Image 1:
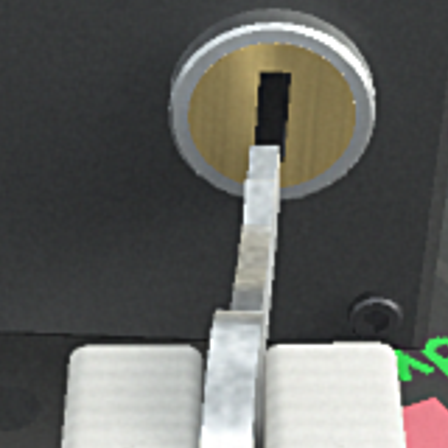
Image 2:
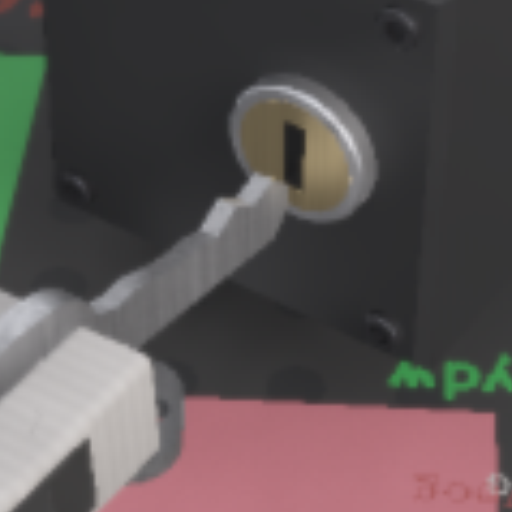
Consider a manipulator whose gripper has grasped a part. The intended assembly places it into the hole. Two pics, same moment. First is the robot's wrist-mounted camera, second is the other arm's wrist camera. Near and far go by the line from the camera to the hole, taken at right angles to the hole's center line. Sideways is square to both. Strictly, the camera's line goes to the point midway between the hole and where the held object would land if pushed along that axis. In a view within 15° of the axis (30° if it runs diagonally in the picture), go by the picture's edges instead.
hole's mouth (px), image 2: x=294, y=156
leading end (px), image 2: x=280, y=191
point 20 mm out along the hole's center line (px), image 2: x=188, y=257
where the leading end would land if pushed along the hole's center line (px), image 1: x=265, y=154
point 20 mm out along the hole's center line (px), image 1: x=277, y=247
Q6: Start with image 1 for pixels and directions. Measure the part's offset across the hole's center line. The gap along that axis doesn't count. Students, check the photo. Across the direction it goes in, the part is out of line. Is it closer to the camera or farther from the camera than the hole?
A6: Farther
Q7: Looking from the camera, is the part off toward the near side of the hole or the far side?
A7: Far side
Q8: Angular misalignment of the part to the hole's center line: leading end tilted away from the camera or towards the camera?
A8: away
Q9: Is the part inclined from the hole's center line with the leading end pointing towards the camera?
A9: no
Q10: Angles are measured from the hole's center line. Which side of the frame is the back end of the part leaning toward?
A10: Left
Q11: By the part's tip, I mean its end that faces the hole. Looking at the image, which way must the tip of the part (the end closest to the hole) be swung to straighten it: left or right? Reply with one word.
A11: left
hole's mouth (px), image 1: x=272, y=117
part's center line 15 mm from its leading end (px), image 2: x=194, y=259
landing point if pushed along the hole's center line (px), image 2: x=291, y=181
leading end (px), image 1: x=265, y=166
